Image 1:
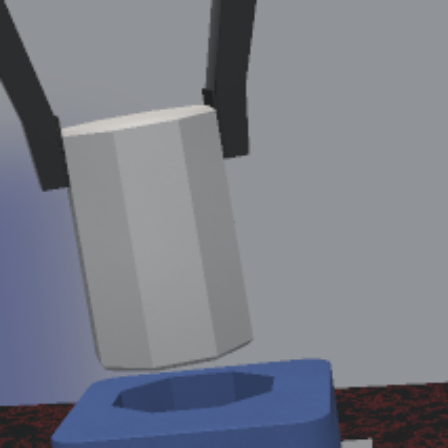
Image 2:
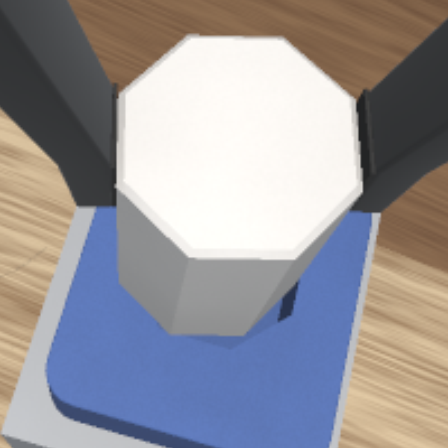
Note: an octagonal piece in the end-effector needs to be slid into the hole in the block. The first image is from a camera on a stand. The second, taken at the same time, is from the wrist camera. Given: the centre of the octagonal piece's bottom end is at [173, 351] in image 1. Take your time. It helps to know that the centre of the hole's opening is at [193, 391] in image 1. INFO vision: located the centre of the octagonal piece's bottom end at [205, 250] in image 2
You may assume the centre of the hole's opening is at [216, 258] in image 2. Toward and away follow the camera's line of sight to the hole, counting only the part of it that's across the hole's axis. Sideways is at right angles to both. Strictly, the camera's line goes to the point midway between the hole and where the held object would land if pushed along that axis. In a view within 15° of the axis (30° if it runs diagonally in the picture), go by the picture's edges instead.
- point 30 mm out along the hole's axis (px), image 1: [178, 275]
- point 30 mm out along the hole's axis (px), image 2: [236, 212]
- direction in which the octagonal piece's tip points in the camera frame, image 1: [0.17, 0.98, 0.05]
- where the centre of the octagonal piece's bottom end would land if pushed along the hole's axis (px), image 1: [179, 395]
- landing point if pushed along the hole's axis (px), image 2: [199, 265]
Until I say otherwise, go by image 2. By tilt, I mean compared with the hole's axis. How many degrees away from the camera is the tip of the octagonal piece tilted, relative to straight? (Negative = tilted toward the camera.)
2°
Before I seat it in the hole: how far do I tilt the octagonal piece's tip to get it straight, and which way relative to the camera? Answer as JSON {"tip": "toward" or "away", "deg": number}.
{"tip": "toward", "deg": 2}
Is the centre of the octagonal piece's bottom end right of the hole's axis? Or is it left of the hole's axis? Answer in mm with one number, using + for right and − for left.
-3
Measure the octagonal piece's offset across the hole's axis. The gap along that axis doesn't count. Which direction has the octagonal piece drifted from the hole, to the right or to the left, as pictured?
It has drifted to the left.
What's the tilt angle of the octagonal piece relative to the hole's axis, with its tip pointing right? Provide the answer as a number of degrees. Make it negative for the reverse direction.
1
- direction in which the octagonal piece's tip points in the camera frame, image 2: [-0.04, 0.35, 0.94]
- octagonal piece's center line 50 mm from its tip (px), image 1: [141, 157]
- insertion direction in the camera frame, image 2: [-0.07, 0.37, 0.93]
